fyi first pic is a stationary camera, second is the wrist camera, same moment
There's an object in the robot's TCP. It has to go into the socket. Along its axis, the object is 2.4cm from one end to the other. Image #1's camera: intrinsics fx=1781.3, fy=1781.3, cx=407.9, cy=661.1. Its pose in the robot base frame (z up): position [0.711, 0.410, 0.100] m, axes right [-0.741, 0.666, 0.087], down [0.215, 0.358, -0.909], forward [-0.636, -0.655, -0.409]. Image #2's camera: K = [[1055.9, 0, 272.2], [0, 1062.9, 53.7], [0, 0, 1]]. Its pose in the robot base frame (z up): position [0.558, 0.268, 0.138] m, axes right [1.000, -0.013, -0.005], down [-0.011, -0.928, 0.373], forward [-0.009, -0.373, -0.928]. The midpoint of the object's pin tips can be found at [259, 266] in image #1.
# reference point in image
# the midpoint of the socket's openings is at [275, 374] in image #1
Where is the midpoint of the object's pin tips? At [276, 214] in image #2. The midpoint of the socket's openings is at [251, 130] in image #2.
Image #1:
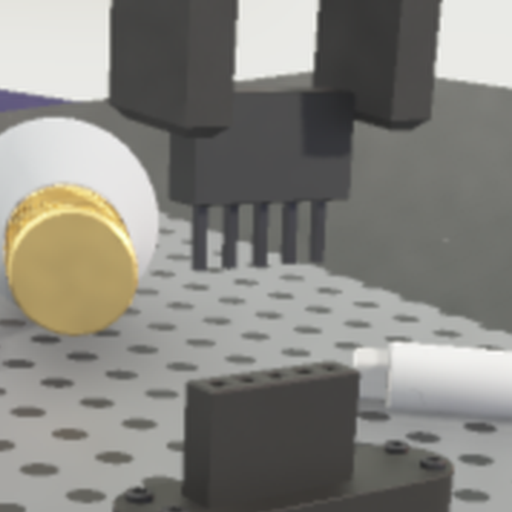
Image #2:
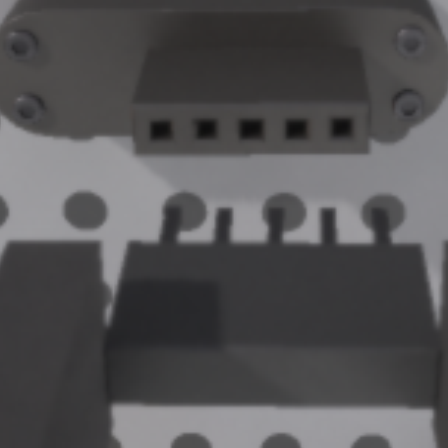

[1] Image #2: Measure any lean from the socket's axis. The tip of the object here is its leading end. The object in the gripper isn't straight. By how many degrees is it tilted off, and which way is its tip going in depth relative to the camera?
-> 3°, tip toward the camera
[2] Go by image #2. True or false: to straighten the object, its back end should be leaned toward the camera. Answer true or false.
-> true
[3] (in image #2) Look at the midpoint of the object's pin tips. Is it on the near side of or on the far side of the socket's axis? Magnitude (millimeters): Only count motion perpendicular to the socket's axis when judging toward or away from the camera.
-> 1.5 mm to the far side
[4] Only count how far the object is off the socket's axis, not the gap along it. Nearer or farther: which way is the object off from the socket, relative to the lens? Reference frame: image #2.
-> Farther
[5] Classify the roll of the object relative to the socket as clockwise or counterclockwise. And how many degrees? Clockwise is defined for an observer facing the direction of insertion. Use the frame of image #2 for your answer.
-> 1 deg clockwise
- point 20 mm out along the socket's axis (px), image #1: [283, 234]
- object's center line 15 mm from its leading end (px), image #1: [262, 154]
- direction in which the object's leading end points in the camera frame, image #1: [-0.07, 0.93, 0.37]
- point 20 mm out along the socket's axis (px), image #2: [246, 224]
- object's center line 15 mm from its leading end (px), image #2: [273, 310]
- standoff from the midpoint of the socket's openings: 15.4 mm
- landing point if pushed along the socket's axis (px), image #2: [276, 143]
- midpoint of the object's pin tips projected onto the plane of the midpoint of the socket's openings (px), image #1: [253, 374]
